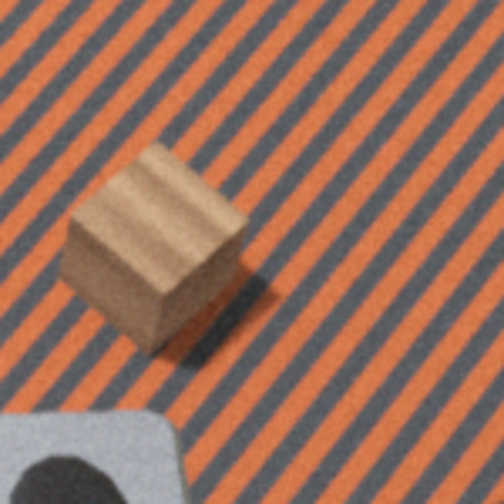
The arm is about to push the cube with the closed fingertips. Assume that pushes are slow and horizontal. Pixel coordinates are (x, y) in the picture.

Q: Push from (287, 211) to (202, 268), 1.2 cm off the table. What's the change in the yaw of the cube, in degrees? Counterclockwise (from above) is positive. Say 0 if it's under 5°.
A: -40
